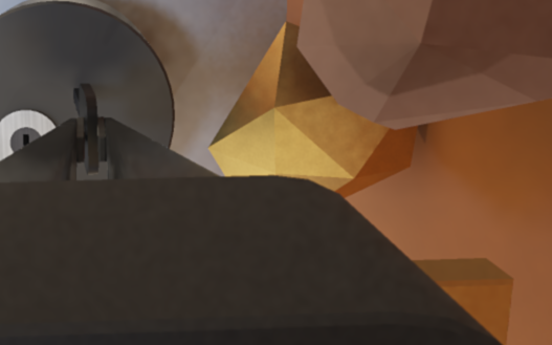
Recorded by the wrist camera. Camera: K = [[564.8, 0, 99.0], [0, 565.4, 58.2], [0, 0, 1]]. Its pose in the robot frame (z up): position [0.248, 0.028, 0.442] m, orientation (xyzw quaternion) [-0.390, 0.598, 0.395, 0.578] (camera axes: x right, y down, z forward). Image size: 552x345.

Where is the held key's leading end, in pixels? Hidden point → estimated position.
[75, 95]
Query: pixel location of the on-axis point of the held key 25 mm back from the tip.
[82, 112]
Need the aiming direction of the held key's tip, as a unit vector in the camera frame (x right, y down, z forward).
[-0.13, -0.17, 0.98]
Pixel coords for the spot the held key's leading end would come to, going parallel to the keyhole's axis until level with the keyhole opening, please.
[76, 93]
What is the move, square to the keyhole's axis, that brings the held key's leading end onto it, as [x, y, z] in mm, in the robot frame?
[-16.1, 10.2, 19.9]
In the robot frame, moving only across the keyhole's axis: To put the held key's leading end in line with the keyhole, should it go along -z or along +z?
+z
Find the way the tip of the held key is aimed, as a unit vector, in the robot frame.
[0.54, 0.84, 0.11]
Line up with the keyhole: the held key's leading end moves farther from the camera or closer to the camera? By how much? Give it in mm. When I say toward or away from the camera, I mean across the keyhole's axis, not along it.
23.4 mm farther
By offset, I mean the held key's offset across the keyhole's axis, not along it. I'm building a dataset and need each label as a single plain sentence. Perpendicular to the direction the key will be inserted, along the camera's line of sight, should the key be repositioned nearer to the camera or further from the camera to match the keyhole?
It should be repositioned further from the camera.
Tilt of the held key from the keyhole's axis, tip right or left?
left
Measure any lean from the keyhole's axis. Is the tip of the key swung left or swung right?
It's swung left.
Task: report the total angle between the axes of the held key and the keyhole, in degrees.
6
